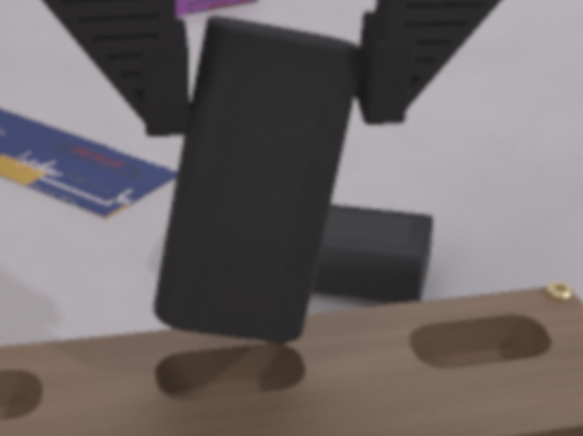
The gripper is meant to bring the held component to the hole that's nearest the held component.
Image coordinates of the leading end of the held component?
[226, 323]

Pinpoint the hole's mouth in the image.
[230, 370]

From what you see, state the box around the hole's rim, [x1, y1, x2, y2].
[155, 342, 305, 400]

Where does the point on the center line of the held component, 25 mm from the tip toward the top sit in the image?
[250, 203]

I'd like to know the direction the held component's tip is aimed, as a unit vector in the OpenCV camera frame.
[-0.22, 0.94, 0.25]

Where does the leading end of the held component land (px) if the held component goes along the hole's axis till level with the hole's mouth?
[228, 370]

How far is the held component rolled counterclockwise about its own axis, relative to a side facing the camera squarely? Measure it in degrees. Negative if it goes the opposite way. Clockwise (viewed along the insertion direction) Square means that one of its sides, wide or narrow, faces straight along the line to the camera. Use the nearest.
11.2

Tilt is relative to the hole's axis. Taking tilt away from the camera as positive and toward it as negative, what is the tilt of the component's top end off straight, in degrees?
+13.6°

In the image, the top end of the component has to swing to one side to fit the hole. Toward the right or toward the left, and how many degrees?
Toward the left, 12.4°

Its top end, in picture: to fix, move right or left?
left

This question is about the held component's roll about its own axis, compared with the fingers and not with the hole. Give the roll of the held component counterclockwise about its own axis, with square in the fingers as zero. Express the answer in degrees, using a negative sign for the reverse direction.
1.3

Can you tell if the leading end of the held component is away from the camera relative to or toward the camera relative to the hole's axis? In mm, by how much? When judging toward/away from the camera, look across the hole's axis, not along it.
0.2 mm away
